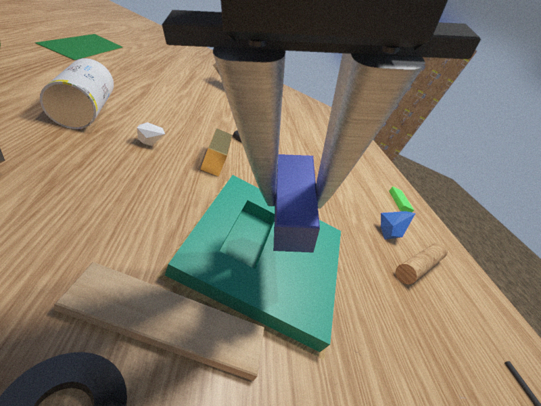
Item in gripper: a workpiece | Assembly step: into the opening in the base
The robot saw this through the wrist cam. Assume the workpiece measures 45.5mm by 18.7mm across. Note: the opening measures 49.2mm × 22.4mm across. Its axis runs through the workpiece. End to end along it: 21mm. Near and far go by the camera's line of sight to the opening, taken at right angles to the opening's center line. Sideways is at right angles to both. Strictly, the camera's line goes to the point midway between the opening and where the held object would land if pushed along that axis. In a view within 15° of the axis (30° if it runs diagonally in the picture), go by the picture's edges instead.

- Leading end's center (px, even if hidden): x=292, y=214
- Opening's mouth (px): x=251, y=230
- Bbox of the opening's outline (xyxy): [218, 199, 276, 269]
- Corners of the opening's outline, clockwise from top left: x=247, y=199, x=276, y=214, x=255, y=269, x=218, y=250
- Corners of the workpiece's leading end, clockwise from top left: x=276, y=182, x=307, y=183, x=311, y=252, x=274, y=250
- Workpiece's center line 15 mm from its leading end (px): x=295, y=194
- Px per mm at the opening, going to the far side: 1.2
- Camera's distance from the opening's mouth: 17.9 cm
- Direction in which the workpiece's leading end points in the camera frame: [-0.03, 0.64, 0.76]
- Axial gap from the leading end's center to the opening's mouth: 33.4 mm
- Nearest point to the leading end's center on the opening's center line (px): x=272, y=191
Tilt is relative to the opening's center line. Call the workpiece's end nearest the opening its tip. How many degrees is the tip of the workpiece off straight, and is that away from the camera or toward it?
16°, away from the camera
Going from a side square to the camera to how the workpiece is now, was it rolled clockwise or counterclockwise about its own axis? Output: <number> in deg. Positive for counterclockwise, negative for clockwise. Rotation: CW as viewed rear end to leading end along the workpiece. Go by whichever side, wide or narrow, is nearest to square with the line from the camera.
+7
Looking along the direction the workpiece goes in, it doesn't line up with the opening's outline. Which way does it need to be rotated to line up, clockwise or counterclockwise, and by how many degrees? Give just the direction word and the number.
clockwise 16
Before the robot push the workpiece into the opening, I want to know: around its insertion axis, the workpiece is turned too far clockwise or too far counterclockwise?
Too far counterclockwise
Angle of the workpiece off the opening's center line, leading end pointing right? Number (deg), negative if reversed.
+16
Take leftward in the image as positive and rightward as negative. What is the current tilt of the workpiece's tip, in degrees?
-16°
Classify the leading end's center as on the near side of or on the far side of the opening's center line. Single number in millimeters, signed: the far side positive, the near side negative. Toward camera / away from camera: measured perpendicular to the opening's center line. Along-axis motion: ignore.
-7.5
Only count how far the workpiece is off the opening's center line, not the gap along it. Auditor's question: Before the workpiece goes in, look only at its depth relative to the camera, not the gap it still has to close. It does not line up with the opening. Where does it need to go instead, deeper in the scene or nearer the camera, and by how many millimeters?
Deeper in the scene, 7.5 mm
